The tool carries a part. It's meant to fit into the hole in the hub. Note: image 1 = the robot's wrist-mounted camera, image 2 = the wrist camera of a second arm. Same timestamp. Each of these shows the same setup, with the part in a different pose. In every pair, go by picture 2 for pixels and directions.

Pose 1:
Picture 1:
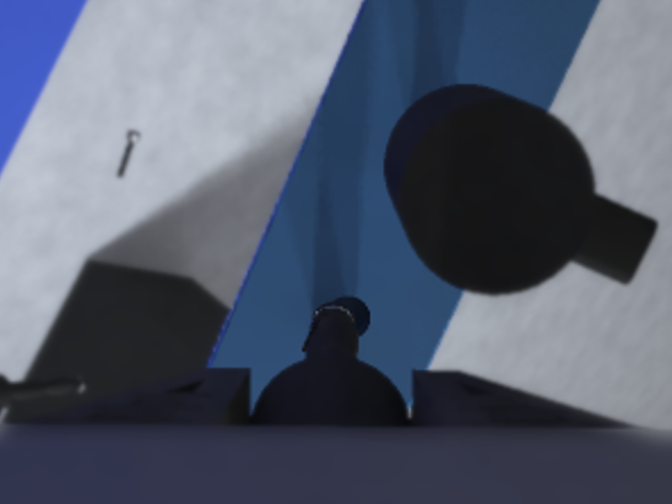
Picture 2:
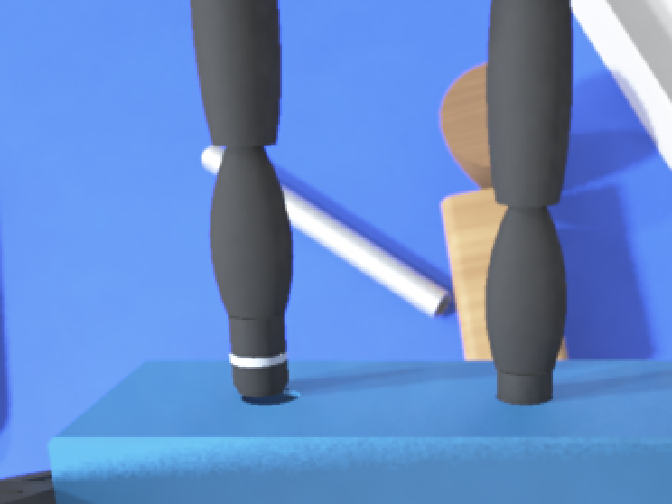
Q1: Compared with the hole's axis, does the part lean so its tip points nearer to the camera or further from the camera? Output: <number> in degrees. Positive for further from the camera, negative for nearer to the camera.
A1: -0.1
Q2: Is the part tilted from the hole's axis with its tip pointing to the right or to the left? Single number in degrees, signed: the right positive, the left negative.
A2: -0.1
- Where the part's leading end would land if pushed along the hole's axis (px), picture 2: (261, 391)
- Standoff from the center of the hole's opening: 0.0002 m

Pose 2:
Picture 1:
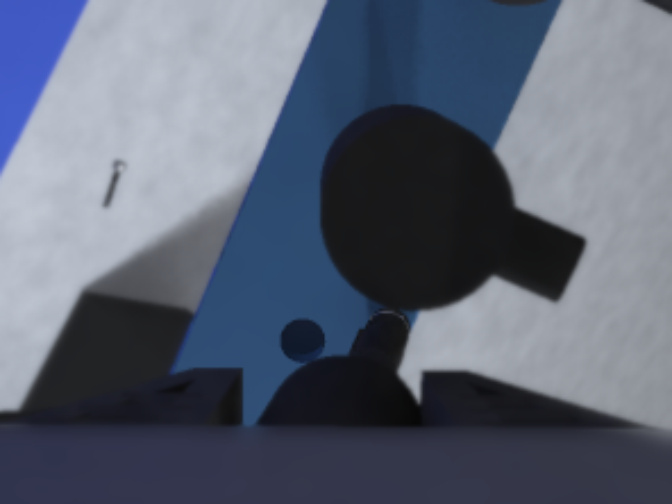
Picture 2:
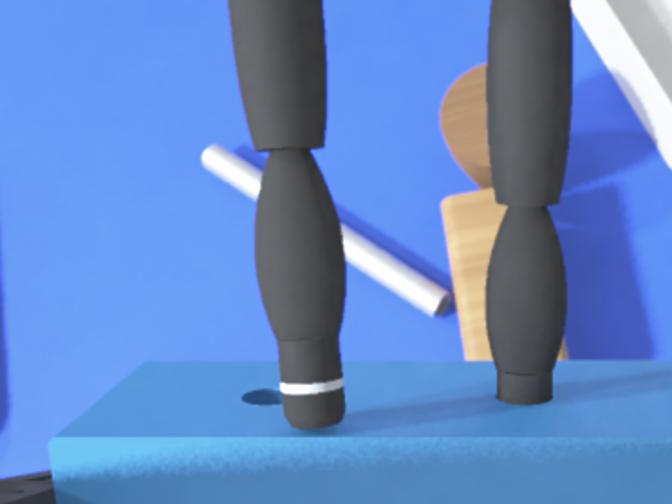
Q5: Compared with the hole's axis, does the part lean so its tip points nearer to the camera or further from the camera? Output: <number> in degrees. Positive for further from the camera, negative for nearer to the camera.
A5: -7.2
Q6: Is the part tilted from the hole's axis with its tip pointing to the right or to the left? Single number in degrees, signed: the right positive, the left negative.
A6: 2.1
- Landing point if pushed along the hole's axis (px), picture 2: (316, 427)
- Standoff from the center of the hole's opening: 0.0005 m

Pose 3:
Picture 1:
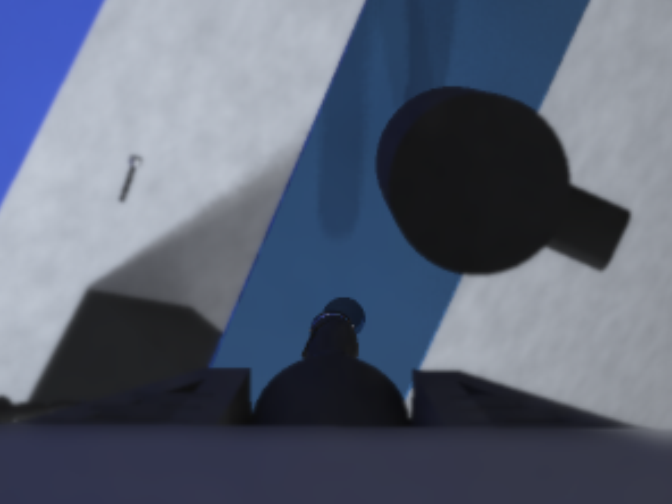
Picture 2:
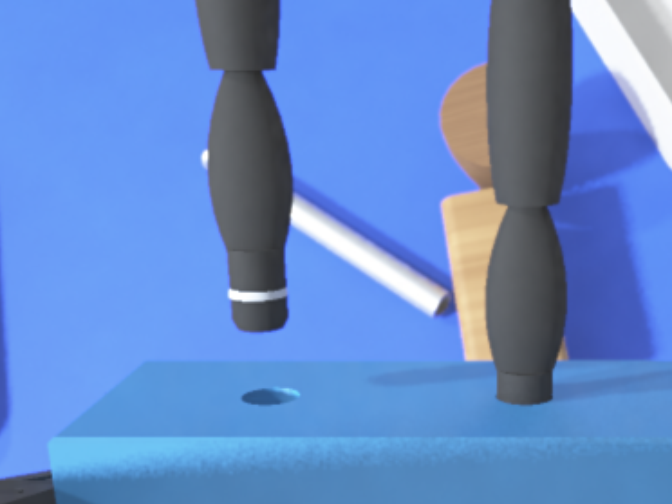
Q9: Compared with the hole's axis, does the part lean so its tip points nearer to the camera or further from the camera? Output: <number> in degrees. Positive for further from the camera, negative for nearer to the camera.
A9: 0.0
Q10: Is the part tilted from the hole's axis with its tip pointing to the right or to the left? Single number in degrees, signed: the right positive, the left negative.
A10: 0.0
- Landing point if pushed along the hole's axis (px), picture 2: (265, 392)
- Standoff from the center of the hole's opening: 0.0069 m

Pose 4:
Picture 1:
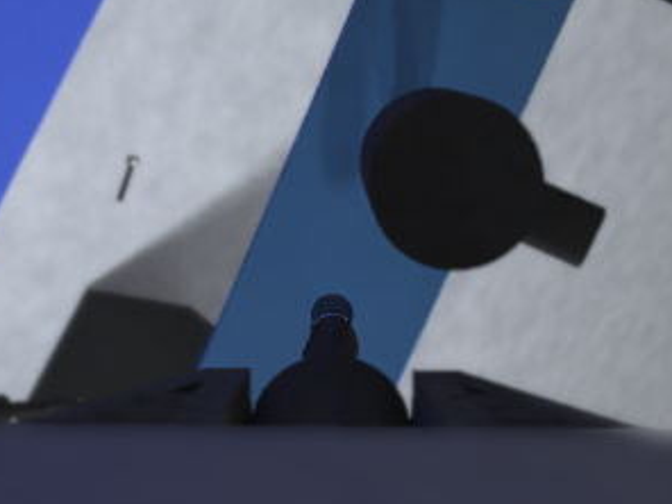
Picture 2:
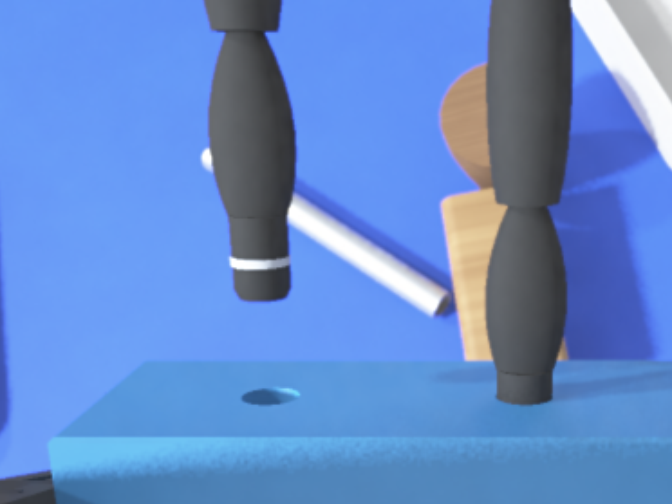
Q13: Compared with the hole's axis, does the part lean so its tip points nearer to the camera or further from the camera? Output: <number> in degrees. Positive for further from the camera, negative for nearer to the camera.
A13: 0.0
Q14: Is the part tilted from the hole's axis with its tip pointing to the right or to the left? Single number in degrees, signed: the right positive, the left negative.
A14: 0.0
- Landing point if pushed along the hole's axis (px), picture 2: (270, 396)
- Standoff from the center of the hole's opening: 0.0103 m

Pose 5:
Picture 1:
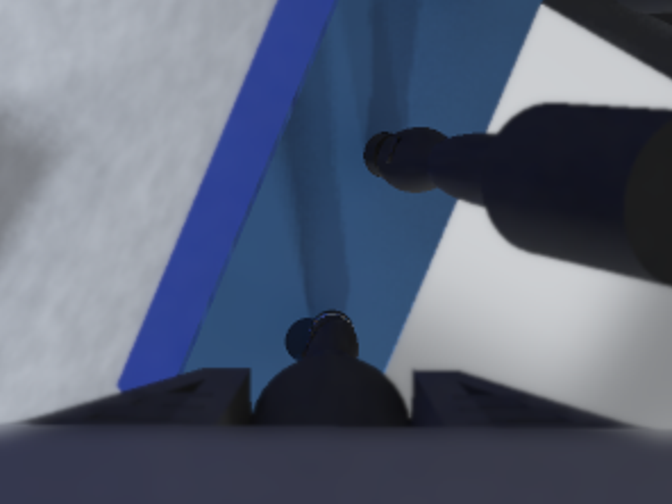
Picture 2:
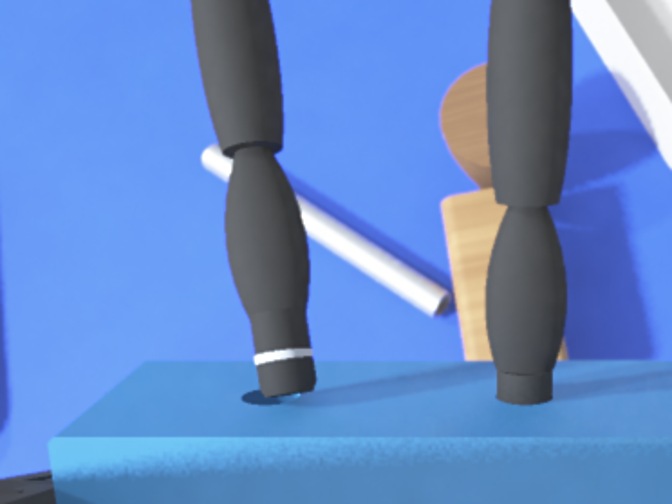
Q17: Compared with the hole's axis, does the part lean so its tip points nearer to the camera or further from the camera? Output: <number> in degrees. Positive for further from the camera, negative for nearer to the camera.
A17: -20.3
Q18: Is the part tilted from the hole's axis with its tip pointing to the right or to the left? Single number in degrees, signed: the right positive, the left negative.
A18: 4.8
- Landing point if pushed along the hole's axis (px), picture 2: (290, 403)
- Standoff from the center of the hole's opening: 0.0010 m

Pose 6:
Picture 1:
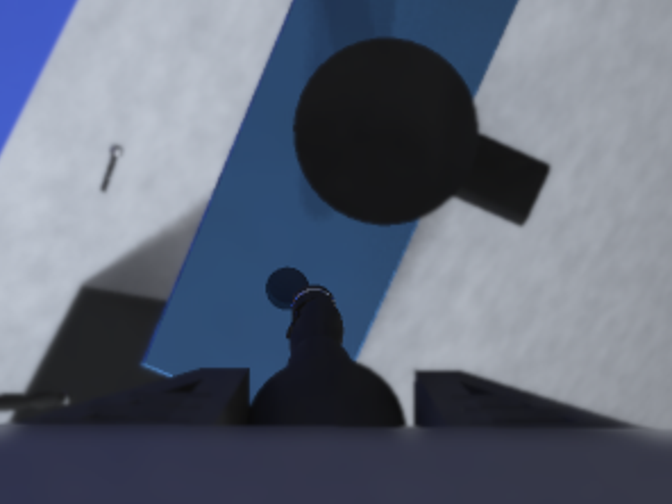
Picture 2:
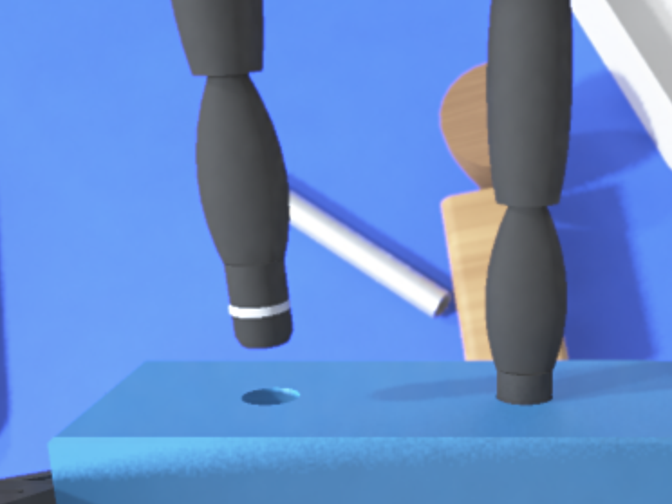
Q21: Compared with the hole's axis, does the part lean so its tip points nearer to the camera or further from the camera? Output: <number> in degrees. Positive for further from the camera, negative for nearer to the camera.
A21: 3.2
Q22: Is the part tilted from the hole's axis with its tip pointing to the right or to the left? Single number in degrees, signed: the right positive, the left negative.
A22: 3.8
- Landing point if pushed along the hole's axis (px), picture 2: (270, 407)
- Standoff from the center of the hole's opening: 0.0067 m
